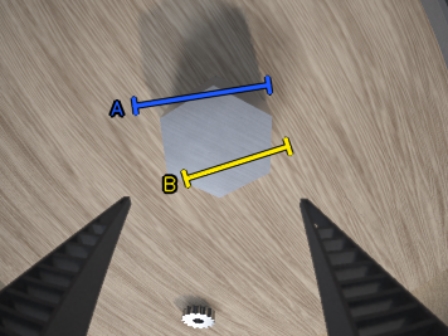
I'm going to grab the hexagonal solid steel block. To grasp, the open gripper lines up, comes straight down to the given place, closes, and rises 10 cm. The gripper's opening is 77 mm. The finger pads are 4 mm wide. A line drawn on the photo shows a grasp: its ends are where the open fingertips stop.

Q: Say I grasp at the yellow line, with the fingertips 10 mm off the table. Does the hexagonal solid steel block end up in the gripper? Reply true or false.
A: false
